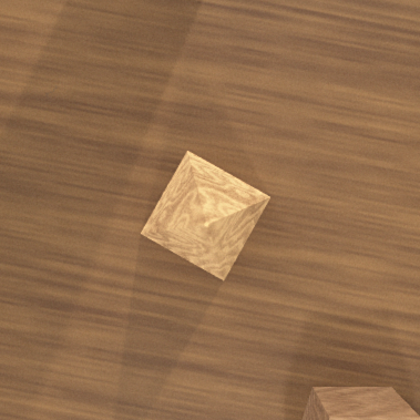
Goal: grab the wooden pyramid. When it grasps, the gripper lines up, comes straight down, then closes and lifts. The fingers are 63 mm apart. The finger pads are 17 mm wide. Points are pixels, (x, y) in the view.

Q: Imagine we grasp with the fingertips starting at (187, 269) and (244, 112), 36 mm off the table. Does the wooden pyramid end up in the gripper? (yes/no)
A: yes
